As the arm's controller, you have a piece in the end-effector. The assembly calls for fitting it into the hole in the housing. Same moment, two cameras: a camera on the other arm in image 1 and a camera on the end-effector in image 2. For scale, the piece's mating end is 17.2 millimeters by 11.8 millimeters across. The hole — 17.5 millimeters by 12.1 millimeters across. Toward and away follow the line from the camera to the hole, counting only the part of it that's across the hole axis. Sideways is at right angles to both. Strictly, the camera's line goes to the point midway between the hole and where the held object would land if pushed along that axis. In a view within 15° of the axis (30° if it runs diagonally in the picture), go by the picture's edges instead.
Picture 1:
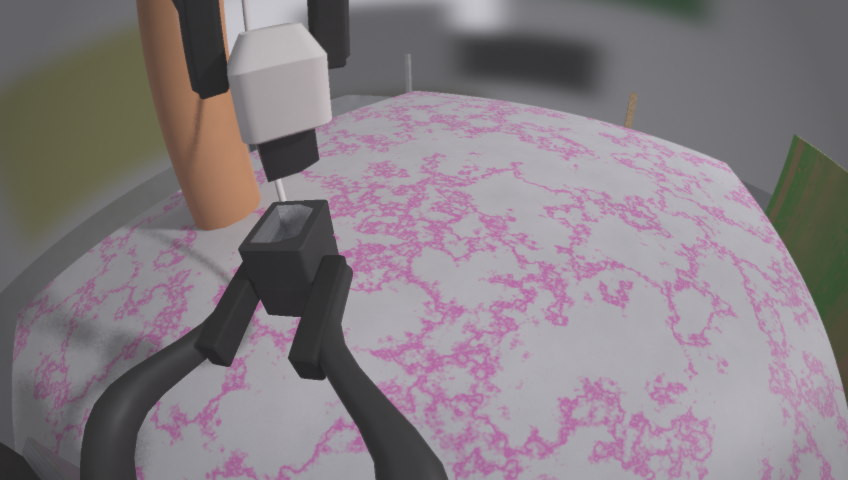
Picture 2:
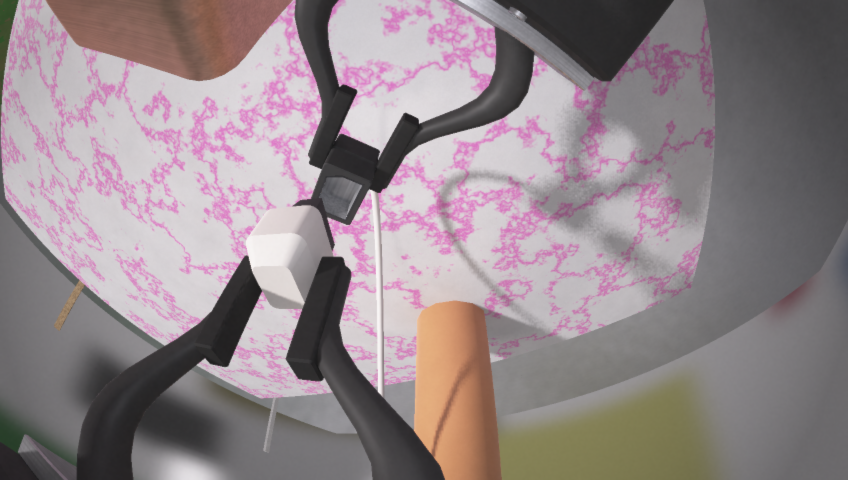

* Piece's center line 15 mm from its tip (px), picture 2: [295, 253]
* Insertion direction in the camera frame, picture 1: [0.02, 0.81, 0.58]
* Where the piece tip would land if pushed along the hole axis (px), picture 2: [324, 190]
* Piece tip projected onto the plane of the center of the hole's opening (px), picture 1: [302, 221]
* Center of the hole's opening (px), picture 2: [337, 196]
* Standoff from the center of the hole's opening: 16.8 mm

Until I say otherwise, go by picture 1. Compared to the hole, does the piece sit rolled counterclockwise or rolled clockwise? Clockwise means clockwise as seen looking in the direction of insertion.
Counterclockwise

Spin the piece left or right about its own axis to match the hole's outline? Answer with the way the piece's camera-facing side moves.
Left

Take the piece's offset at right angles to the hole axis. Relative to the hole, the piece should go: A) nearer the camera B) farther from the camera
B

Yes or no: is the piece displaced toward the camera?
Yes
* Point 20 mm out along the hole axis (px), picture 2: [323, 236]

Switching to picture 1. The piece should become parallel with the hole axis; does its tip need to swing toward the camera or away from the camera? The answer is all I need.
Toward

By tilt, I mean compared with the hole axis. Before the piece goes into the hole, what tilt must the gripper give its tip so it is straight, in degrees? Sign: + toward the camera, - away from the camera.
+8°
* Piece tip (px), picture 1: [287, 157]
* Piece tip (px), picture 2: [311, 223]
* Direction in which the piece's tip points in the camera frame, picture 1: [-0.04, 0.73, 0.68]
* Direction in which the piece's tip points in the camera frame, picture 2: [0.01, -0.60, 0.80]
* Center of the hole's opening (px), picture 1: [284, 221]
